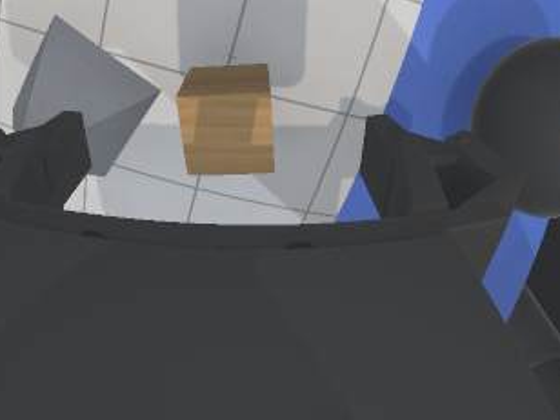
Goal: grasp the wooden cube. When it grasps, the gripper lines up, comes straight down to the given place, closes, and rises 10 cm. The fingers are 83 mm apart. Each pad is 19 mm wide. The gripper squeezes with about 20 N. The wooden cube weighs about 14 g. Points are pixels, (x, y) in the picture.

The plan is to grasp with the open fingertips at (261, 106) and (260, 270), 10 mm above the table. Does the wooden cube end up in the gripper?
No.
